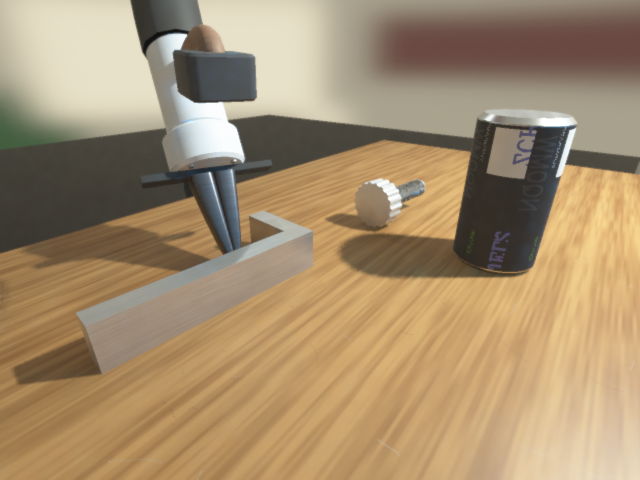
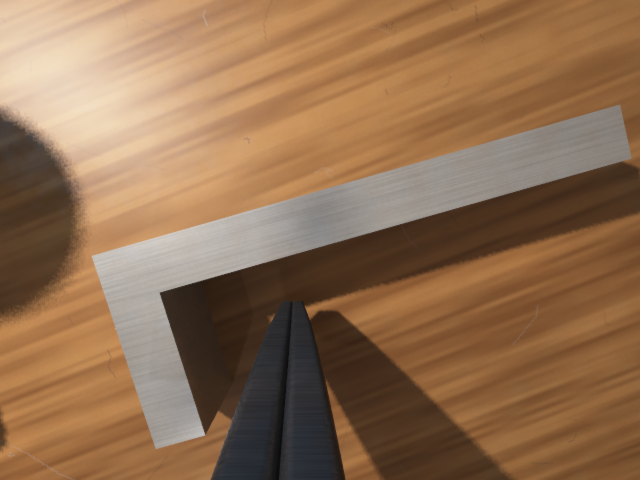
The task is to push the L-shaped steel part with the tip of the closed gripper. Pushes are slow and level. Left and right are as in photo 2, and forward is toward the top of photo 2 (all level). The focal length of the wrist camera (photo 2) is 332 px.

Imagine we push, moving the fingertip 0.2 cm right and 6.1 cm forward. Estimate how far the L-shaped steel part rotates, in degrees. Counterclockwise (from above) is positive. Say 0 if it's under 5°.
-22
